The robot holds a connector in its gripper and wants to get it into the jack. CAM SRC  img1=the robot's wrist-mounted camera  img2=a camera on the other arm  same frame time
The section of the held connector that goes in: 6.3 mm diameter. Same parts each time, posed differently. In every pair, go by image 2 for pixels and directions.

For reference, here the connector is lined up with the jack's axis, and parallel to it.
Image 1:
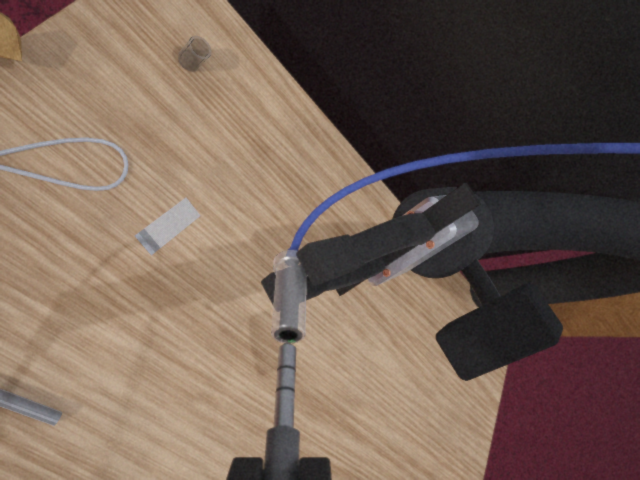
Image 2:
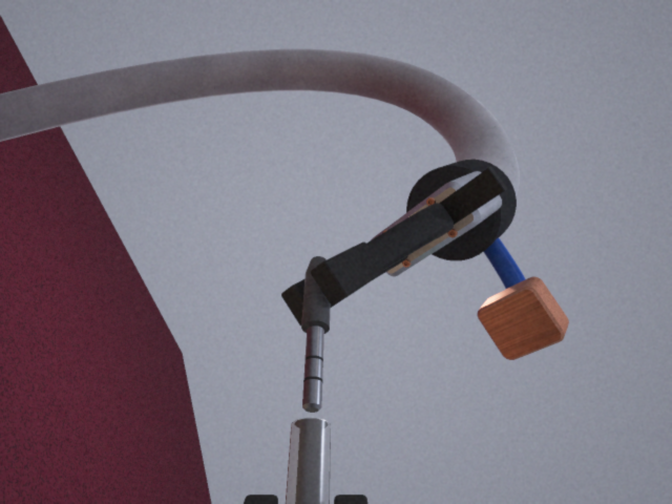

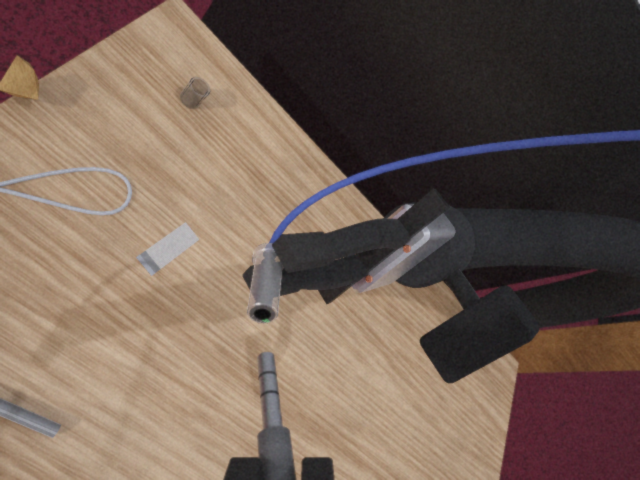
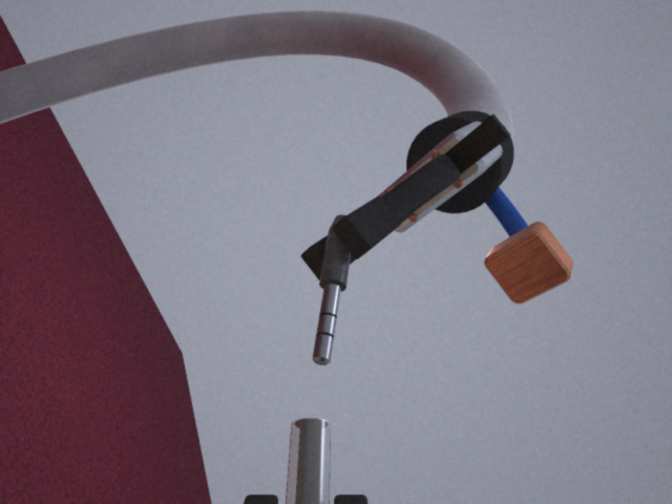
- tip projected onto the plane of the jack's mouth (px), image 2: (318, 422)
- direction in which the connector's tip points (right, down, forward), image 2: [-0.13, 0.83, -0.55]
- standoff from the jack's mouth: 1.98 cm

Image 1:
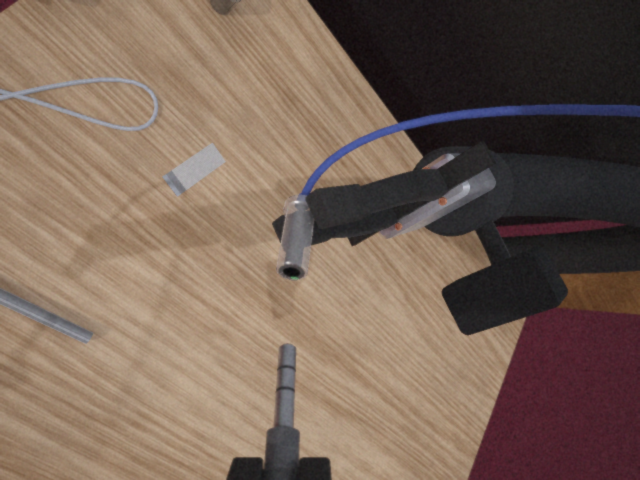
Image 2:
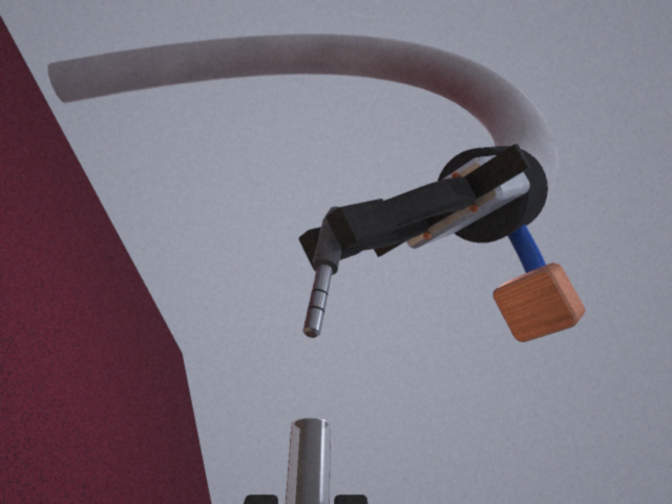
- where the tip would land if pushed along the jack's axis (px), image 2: (306, 419)
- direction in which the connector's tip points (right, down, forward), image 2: [-0.15, 0.75, -0.64]
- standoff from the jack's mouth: 2.96 cm

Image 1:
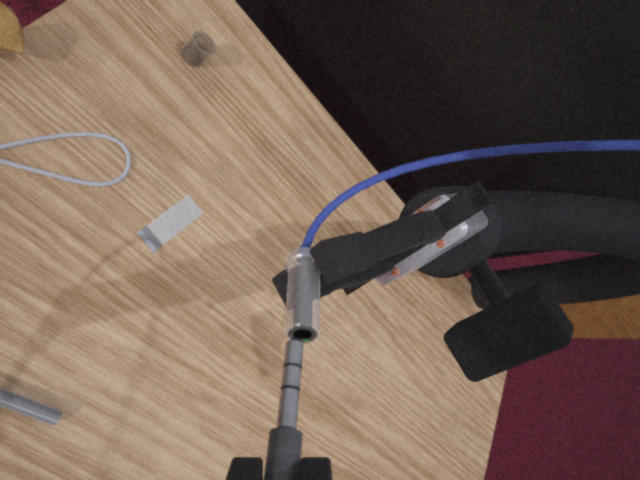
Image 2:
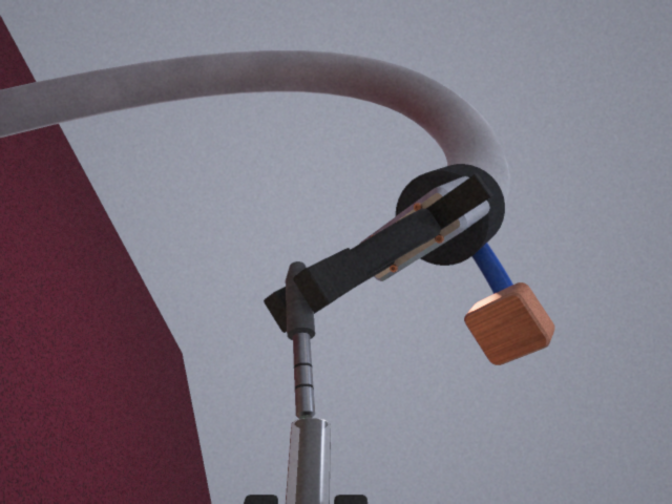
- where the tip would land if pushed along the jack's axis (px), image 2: (305, 426)
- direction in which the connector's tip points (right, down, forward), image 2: [0.10, 0.76, -0.64]
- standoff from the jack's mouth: 0.28 cm
